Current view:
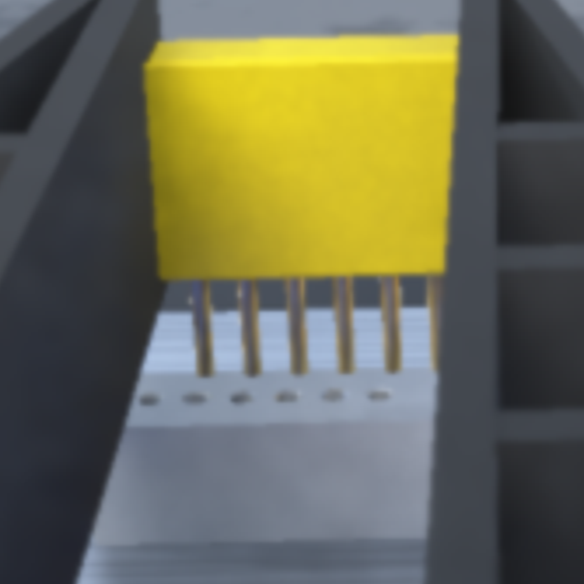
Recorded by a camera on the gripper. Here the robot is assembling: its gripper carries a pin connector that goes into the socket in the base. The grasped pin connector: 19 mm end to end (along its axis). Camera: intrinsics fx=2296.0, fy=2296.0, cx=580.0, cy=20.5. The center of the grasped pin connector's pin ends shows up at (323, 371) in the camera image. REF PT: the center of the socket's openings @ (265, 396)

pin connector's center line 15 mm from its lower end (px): (309, 112)
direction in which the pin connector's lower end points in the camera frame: [0.01, 0.95, 0.31]
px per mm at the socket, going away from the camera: 8.3
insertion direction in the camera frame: [0.01, 0.95, 0.31]
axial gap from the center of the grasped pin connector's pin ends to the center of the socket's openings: 2.5 mm
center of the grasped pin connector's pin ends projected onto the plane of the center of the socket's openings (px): (325, 413)
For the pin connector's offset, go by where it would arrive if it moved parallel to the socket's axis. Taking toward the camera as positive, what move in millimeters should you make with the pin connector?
-2.5 mm
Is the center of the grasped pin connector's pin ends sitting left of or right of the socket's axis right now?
right
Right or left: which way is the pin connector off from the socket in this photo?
It's off to the right.
